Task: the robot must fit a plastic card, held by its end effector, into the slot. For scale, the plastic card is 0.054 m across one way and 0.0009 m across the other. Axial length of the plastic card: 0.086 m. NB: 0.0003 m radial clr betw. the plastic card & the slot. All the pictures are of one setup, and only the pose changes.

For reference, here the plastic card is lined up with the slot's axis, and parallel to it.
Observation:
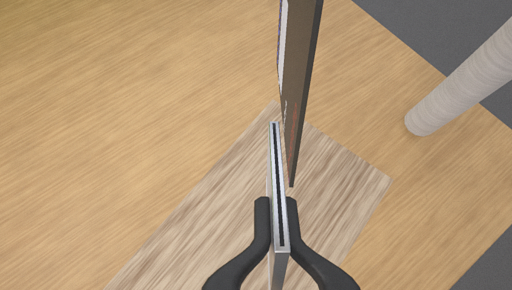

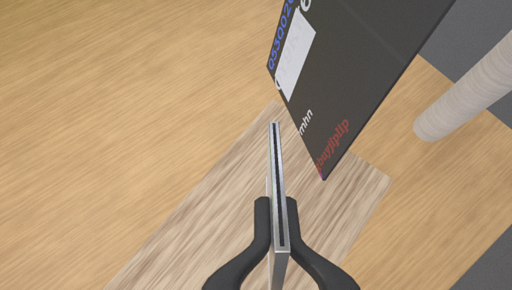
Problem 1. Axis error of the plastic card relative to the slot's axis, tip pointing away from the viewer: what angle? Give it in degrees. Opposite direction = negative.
+1

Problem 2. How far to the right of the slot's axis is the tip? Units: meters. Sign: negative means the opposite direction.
+0.0025

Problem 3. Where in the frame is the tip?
(290, 113)

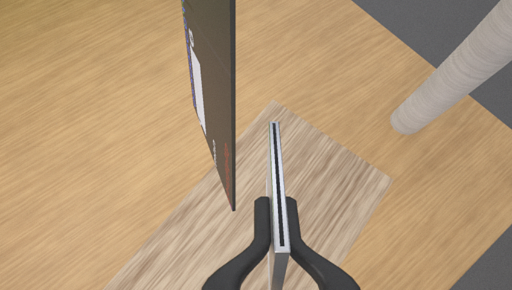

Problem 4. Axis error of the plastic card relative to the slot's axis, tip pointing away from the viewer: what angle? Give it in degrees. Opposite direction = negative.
-6

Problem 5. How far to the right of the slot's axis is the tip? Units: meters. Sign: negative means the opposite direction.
-0.0226

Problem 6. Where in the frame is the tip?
(209, 147)

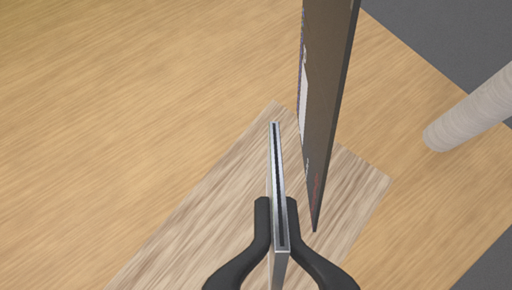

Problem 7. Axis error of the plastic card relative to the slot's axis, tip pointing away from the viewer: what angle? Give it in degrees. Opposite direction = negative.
-1

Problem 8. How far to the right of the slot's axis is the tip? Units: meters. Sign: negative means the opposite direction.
+0.0085

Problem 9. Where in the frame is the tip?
(304, 158)

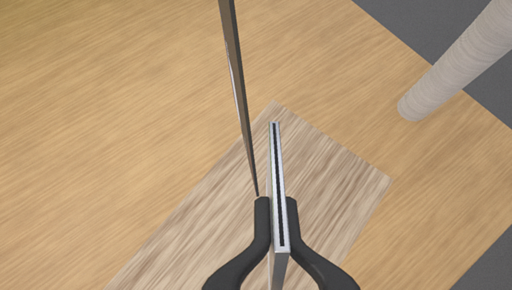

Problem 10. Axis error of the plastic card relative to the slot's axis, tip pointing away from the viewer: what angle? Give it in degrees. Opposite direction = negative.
-2

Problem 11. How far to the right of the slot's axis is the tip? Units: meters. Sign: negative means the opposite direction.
-0.0122

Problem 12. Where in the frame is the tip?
(244, 140)
